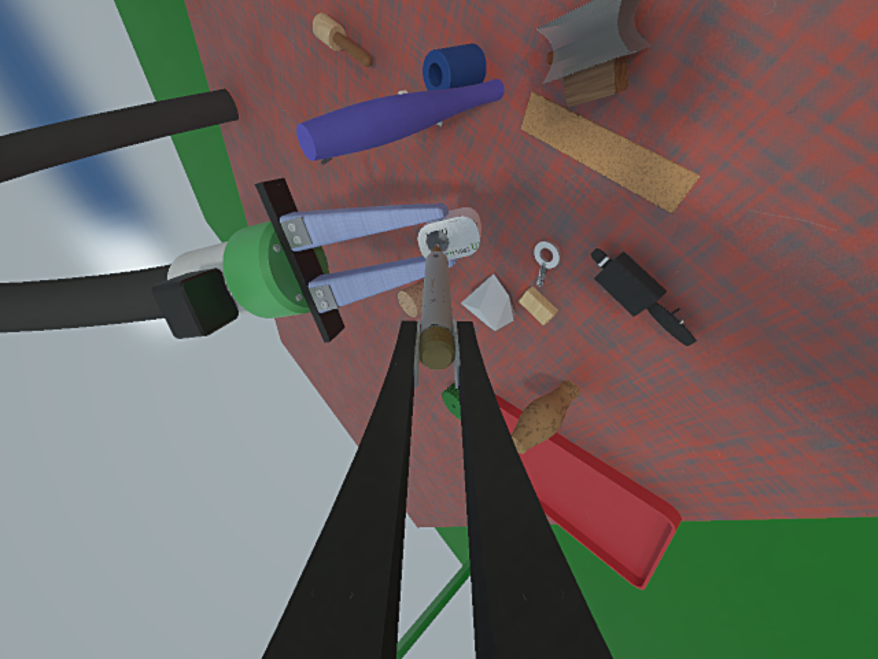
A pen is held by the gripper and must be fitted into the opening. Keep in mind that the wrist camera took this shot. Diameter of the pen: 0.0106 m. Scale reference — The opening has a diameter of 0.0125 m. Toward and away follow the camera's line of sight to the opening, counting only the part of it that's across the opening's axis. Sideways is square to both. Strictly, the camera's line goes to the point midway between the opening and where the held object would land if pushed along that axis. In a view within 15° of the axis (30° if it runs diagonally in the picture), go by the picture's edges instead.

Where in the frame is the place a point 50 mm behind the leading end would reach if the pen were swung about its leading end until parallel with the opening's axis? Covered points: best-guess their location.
[419, 276]
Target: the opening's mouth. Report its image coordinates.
[437, 242]
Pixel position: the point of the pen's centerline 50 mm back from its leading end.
[436, 287]
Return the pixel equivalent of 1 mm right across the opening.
1.8
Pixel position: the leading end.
[436, 244]
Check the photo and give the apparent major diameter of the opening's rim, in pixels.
23 px
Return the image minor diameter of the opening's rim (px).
22 px
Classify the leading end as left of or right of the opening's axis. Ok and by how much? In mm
0 mm
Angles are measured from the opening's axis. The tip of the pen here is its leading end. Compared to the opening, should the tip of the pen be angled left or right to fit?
Right.
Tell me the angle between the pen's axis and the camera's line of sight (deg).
19.4°
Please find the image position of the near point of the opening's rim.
[443, 232]
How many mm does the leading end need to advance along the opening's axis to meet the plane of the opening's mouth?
Unclear from this far: probably 0 to 19 mm. A closer look would help.
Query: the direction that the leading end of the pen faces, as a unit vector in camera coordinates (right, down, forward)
[0.00, -0.52, 0.86]
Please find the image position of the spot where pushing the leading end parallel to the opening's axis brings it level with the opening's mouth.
[439, 239]
